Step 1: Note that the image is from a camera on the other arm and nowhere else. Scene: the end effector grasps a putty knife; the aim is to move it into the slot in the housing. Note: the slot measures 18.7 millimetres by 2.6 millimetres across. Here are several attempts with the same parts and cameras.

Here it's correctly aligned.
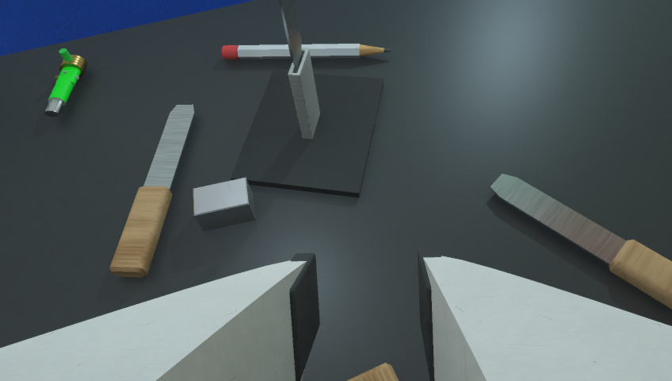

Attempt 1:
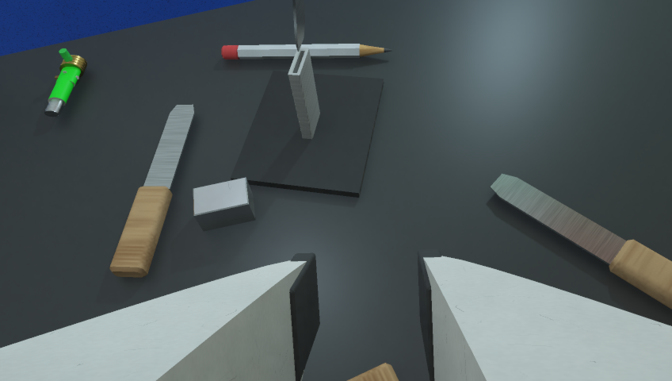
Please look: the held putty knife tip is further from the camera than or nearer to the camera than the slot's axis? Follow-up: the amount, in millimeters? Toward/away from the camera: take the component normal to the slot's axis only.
Nearer, 1.2 mm
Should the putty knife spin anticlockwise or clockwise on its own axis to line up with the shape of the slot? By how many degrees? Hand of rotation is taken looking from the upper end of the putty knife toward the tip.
Clockwise, 0.8°
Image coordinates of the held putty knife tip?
x=300, y=44
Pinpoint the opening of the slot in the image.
x=298, y=60
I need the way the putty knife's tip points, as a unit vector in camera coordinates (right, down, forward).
[-0.02, 0.57, 0.82]

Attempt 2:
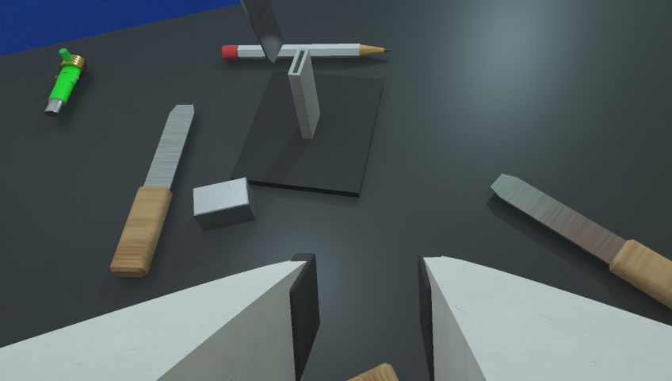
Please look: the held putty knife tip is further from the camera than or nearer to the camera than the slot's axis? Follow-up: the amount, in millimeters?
Further, 4.5 mm
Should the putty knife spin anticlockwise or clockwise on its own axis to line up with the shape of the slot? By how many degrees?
Anticlockwise, 11.5°
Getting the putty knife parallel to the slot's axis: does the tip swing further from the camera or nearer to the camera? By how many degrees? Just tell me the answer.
Nearer, 13.9°
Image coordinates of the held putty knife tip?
x=277, y=54
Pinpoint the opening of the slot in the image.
x=298, y=60
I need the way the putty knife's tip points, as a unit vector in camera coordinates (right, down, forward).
[0.14, 0.34, 0.93]

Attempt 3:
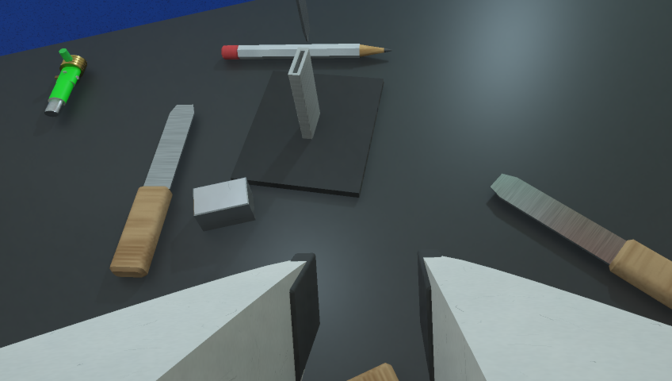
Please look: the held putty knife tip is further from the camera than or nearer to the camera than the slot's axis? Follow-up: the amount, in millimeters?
Further, 2.2 mm
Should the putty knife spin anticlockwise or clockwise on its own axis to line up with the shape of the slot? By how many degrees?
Clockwise, 9.2°
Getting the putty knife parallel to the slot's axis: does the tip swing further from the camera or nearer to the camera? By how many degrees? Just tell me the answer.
Further, 6.0°
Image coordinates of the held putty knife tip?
x=308, y=35
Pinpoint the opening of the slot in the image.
x=298, y=60
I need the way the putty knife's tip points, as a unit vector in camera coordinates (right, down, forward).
[0.14, 0.64, 0.75]

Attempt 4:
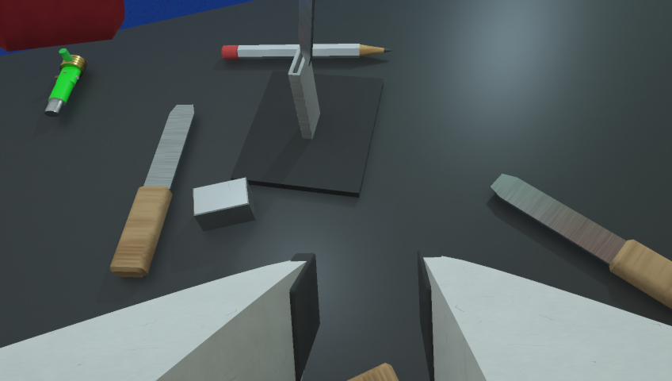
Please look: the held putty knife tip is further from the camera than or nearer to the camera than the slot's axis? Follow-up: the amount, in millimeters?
Nearer, 2.7 mm
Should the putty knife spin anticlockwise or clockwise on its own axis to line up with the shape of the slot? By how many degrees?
Clockwise, 34.8°
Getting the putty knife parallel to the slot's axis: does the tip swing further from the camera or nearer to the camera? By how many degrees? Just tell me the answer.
Nearer, 3.3°
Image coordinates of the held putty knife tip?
x=304, y=58
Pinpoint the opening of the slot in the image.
x=298, y=60
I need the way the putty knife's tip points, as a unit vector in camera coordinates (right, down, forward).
[-0.07, 0.54, 0.84]

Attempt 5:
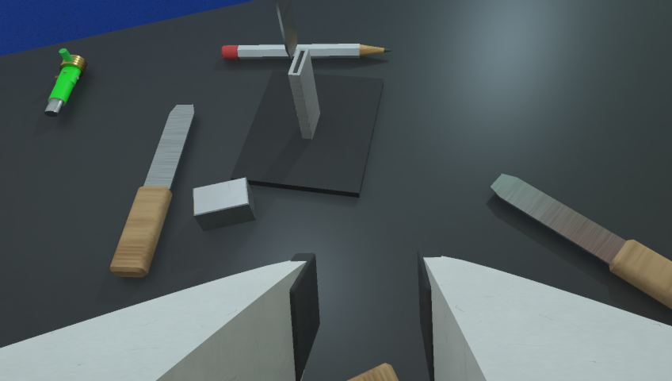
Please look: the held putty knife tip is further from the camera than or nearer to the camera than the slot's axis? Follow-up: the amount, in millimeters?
Further, 1.7 mm
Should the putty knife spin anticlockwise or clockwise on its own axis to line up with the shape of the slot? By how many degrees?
Anticlockwise, 1.3°
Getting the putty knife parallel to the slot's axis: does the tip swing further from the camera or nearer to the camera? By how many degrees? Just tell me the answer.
0.0°
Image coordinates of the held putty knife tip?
x=293, y=52
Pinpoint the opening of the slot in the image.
x=298, y=60
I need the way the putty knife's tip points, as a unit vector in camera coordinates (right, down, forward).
[0.09, 0.57, 0.82]

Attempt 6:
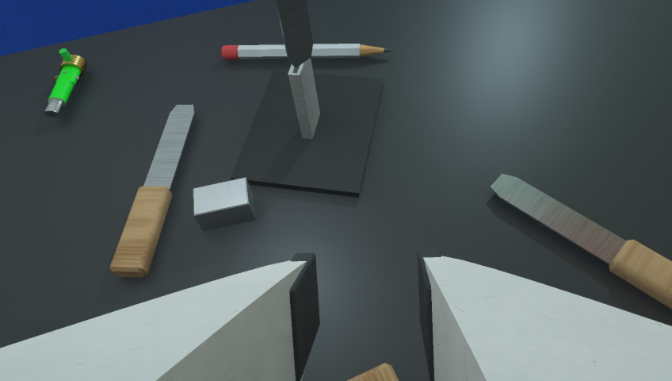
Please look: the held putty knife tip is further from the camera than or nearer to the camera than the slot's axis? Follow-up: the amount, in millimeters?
Nearer, 5.1 mm
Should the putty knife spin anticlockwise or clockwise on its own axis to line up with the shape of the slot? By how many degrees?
Anticlockwise, 33.8°
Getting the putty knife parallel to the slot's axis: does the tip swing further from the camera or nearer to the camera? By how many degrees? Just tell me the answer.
Further, 0.3°
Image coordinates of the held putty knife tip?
x=302, y=62
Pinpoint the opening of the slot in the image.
x=298, y=60
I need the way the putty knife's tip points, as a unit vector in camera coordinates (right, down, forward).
[0.10, 0.57, 0.81]

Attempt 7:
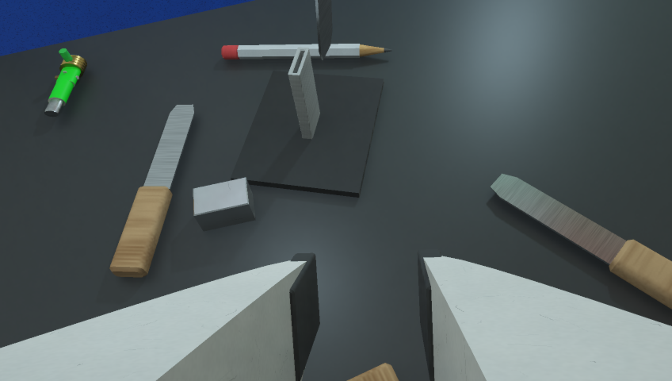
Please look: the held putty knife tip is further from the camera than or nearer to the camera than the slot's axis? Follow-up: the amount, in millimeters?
Nearer, 4.8 mm
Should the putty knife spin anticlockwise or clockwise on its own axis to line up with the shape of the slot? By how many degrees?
Anticlockwise, 8.2°
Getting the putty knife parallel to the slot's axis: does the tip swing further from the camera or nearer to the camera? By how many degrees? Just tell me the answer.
Nearer, 5.4°
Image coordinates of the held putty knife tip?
x=326, y=52
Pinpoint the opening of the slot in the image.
x=298, y=60
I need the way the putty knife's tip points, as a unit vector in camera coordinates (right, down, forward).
[0.02, 0.50, 0.87]
